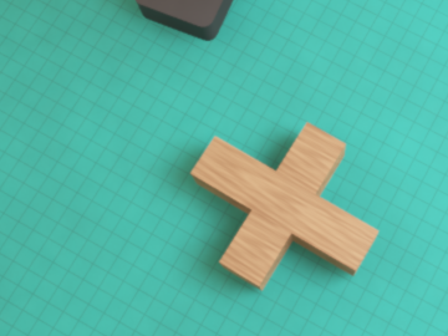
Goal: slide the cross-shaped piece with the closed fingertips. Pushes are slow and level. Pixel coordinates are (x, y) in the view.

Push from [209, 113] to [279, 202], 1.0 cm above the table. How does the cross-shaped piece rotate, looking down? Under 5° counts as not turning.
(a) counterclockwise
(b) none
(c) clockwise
a
